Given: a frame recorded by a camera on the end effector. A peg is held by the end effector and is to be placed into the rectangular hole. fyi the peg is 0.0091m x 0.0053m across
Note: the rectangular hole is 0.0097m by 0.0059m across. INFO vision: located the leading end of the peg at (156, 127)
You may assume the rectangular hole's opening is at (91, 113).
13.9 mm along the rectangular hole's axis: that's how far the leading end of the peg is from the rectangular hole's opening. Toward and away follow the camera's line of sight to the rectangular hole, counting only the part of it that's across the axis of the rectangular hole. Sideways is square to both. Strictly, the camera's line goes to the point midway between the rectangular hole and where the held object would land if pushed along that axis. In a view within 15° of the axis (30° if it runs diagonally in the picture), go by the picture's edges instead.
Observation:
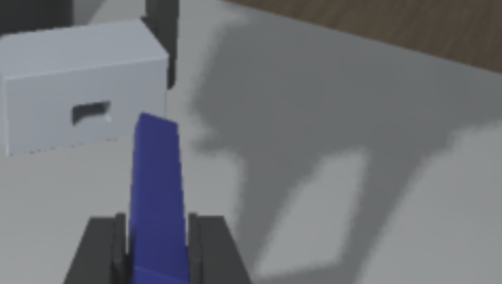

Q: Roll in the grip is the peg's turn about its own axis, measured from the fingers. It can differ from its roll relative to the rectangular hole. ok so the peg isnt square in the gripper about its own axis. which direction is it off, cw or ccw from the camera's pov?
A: cw
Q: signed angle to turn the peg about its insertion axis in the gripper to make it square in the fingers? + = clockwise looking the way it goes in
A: -18.6°
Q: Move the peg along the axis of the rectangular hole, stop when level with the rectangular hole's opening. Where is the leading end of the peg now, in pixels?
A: (136, 98)
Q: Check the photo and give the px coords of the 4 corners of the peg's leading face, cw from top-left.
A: (140, 110), (178, 122), (171, 143), (133, 131)
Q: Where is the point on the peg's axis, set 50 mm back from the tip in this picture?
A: (156, 210)
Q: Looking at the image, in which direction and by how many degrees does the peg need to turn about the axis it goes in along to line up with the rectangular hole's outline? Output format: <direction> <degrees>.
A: counterclockwise 18.6
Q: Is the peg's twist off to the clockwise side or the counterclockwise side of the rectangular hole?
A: clockwise
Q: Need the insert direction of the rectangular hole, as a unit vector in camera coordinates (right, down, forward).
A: [-0.31, -0.48, 0.82]
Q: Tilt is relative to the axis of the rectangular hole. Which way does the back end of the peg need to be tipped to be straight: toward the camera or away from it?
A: The back end needs to be tipped away from the camera.
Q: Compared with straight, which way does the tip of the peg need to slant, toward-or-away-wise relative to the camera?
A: Toward the camera
